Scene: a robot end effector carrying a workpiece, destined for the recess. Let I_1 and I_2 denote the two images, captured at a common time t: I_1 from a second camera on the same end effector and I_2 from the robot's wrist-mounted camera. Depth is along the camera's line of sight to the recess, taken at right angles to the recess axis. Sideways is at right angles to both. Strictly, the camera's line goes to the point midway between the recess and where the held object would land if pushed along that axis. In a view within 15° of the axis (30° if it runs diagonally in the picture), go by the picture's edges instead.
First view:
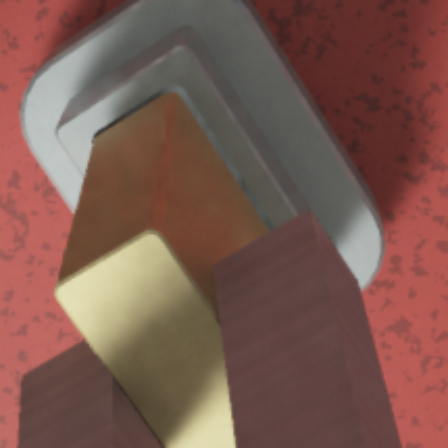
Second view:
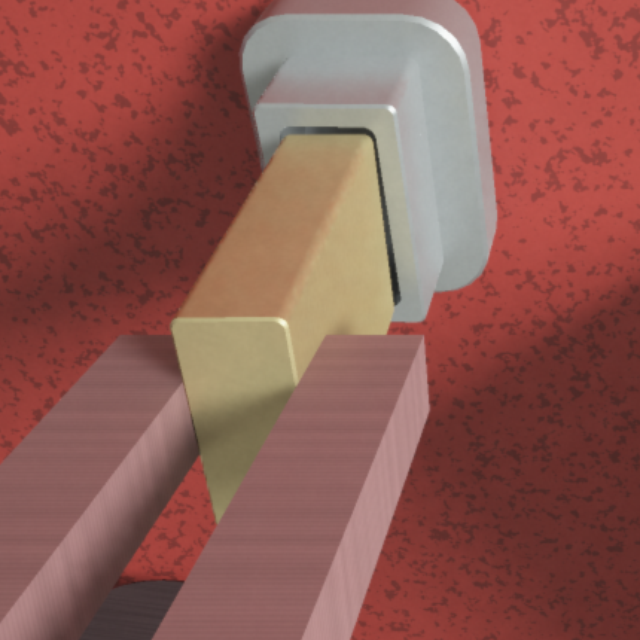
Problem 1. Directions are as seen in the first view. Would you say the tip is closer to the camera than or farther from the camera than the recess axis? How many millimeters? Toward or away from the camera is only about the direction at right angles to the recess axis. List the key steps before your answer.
The first view: tip at (197, 211), recess at (199, 211)
The second view: tip at (340, 228), recess at (342, 220)
Let g be the gap along the axis, d the offset away from the first view's camera, and s the offset to the right in the first view
s ≈ -0.2 mm
In the first view it looks 0.1 mm out along the axis: 0.27 g + 0.96 d = 0.1
In the second view it looks 1.0 mm out along the axis: 0.59 g - 0.79 d - 0.14 s = 1.0
Solving: g = 1.3 mm, d = -0.3 mm
So: closer, 0.3 mm
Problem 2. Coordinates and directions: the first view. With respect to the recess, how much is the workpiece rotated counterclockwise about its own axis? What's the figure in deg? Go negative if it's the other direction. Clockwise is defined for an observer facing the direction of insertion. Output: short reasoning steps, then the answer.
Across its tip, its midline runs from (155, 237) to (240, 186)
Matched to the recess, that would run from (155, 237) to (240, 185)
So it's rolled about 0°
So: 0
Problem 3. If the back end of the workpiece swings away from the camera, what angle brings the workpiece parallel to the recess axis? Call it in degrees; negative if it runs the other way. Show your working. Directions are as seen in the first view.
If it were straight, the workpiece would be seen about 16° from end-on
It's seen about 20° from end-on
Its back end leans 20 - 16 = 4° farther from the camera, so its tip points closer to the camera
So: -4
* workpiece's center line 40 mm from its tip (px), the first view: (184, 365)
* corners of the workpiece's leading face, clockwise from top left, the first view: (88, 140), (175, 86), (303, 281), (218, 329)
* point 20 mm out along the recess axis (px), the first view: (193, 264)
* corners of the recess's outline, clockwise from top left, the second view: (277, 126), (374, 127), (402, 306), (314, 305)
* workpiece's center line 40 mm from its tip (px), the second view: (255, 418)
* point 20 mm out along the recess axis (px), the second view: (300, 312)
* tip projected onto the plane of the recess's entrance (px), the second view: (343, 222)
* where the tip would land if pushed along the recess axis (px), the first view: (197, 208)
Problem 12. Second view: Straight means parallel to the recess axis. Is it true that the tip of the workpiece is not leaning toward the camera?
Yes
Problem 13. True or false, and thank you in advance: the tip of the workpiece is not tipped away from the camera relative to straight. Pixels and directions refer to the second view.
False
